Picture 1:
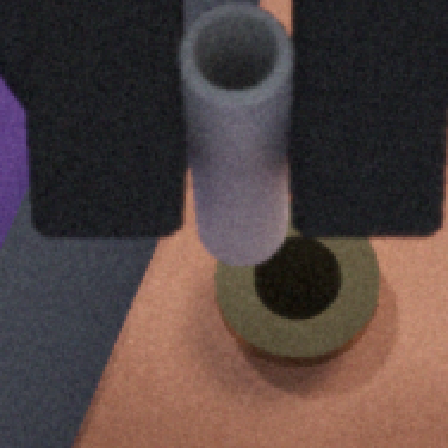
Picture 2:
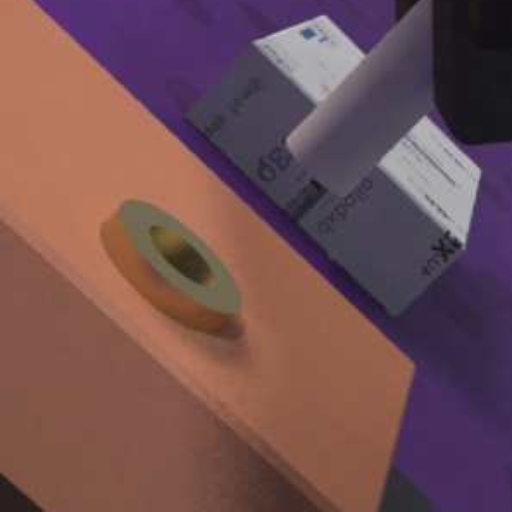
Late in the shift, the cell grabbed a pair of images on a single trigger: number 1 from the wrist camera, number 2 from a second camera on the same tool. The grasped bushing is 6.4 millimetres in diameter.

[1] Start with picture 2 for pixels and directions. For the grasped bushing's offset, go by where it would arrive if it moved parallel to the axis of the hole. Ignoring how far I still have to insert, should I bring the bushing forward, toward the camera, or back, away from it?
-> I should bring it back.
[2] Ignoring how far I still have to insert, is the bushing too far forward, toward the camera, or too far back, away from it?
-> It's too far forward.
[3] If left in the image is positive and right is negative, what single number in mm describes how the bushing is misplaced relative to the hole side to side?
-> -2.7 mm
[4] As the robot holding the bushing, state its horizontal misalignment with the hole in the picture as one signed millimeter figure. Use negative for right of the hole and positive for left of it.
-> -2.7 mm
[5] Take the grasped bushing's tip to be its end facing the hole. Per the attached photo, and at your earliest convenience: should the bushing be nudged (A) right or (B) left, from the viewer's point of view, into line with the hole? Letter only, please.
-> B
